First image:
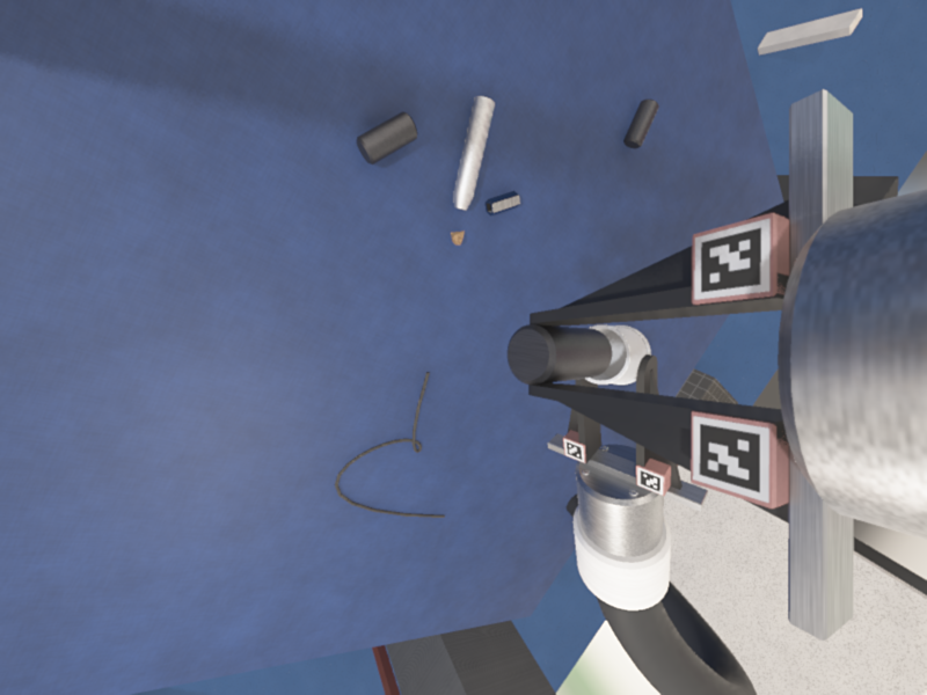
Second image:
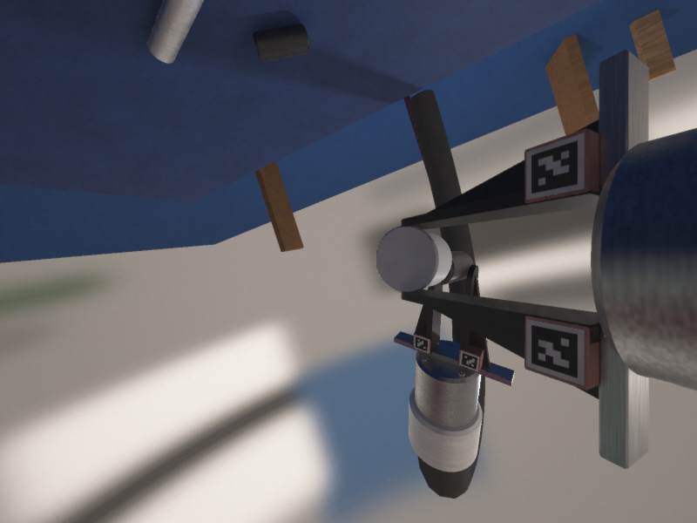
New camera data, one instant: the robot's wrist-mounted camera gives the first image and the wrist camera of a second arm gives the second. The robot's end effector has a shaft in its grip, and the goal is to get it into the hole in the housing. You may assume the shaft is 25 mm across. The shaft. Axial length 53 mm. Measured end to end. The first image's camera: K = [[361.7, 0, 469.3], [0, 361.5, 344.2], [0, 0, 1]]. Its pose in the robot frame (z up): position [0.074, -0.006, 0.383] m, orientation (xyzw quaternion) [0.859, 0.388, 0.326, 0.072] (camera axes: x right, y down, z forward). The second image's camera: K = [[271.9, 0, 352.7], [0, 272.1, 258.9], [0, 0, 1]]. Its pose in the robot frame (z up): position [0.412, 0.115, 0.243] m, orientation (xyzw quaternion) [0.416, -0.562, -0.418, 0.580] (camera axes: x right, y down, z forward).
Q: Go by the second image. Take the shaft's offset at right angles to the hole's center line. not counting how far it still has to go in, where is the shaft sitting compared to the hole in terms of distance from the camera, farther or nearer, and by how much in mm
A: farther, 1.9 mm
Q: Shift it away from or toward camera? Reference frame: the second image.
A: Toward
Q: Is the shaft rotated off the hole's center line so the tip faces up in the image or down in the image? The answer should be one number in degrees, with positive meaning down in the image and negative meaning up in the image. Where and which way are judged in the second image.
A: 1
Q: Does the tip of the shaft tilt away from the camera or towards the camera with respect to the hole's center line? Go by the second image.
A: Away
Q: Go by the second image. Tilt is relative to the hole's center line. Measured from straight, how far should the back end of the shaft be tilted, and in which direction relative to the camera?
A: 2°, away from the camera
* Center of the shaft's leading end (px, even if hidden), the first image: (590, 352)
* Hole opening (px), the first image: (599, 354)
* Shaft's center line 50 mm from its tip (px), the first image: (531, 354)
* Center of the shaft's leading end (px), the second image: (435, 268)
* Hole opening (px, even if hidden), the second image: (424, 259)
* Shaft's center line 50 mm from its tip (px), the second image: (457, 265)
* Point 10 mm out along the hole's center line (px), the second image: (430, 259)
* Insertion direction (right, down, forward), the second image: [-0.59, 0.00, -0.81]
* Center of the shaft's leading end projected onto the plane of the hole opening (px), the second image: (421, 269)
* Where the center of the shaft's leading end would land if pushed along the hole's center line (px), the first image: (611, 353)
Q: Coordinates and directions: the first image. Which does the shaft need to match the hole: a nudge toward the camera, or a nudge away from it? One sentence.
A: It needs a nudge away from the camera.
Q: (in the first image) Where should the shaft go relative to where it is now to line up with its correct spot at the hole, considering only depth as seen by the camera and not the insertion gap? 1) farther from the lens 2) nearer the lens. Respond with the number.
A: 1
